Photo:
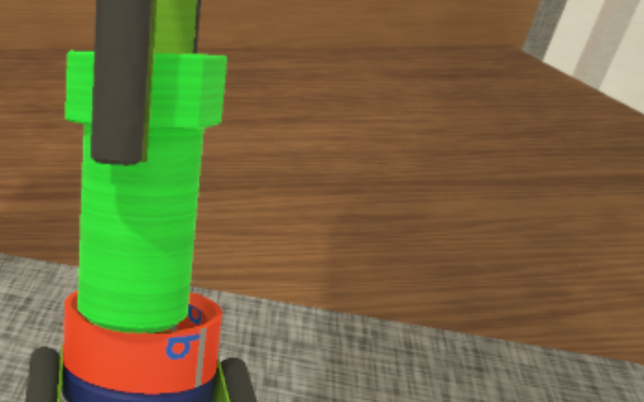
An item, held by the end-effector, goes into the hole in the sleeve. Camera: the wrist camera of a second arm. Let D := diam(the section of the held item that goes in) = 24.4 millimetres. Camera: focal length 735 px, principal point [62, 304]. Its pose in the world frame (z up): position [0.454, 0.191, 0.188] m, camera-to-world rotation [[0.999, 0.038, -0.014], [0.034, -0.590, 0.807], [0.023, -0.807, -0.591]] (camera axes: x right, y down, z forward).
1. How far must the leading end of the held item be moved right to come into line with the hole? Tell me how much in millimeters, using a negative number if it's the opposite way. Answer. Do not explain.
+2.3

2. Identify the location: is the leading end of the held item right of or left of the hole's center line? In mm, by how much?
2.3 mm left

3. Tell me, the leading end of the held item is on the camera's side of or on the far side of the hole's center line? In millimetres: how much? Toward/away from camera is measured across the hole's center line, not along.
9.0 mm to the camera's side

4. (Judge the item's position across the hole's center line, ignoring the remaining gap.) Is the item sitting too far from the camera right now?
No

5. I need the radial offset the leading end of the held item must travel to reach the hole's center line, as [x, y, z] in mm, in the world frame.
[3.1, 8.3, -2.6]

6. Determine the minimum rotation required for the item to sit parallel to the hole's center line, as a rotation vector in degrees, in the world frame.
[0, 0, 0]

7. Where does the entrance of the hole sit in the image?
[142, 305]

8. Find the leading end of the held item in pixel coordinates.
[131, 316]

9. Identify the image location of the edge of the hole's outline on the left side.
[79, 301]

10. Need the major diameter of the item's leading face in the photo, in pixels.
92

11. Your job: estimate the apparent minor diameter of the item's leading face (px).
31

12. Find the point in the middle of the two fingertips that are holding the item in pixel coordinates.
[145, 151]

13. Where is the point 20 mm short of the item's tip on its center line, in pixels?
[137, 228]

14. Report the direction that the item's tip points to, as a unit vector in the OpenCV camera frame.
[-0.03, 0.95, 0.32]

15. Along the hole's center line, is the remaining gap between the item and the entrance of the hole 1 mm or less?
yes

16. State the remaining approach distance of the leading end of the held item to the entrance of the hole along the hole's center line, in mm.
0.2 mm

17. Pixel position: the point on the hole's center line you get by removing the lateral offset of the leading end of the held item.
[142, 304]

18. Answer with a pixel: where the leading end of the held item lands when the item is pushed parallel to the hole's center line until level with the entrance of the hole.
[131, 317]
